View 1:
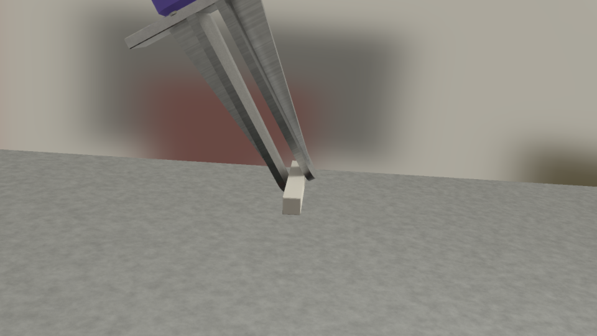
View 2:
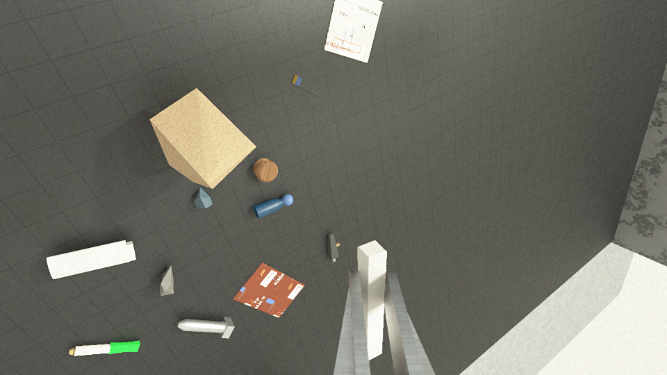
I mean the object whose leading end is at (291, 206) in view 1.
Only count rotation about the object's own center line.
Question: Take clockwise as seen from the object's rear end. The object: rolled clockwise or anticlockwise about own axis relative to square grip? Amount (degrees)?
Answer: anticlockwise, 27.8°

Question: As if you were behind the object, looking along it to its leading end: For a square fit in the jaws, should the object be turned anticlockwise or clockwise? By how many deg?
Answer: clockwise, 27.8°
